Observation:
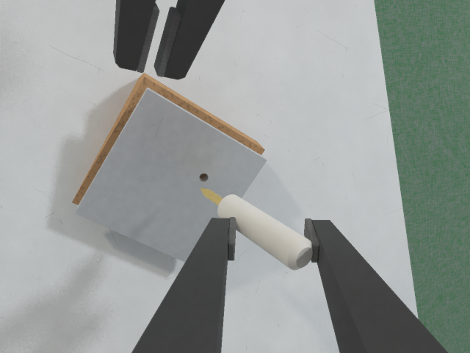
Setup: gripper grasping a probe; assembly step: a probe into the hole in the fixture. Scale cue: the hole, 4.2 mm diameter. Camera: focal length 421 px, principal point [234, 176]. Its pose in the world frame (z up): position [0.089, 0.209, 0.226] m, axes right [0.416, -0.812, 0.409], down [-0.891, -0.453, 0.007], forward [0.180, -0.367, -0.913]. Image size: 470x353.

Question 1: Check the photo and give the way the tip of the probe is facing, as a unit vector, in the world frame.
[0.18, 0.34, -0.92]
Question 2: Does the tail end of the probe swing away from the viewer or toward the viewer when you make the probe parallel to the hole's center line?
toward
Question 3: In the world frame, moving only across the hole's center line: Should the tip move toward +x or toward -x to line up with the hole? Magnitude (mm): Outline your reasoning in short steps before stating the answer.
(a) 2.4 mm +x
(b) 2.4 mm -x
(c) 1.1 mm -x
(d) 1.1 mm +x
Move to the right ≈ 3.2 mm, along [0.73, -0.61, 0.31]
Move away from the viewer ≈ -0.2 mm, along [-0.57, -0.79, -0.24]
x: 3.2 × 0.73 + -0.2 × -0.57 = 2.4 mm
=> a
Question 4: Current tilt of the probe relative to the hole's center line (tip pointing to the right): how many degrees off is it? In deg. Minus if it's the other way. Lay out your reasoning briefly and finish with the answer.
Tip at [200, 188]
50 mm back along its center line: [273, 237]
If it were straight, that would be at [221, 244]
The difference has a component of 52.1 px to the right
At about 2.89 px/mm, that's 52.1 / 2.89 = 18.0 mm
Its tail end leans asin(18.0 / 50) = 21° that way, so its tip points to the left
=> -21
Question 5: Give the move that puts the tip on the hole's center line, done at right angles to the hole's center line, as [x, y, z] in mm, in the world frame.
[2.4, -1.8, 1.0]
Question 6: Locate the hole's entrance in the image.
[203, 177]
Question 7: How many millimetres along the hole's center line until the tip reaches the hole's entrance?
10.0 mm
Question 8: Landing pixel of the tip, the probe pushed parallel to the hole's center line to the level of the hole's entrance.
[197, 180]
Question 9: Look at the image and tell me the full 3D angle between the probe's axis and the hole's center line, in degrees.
23
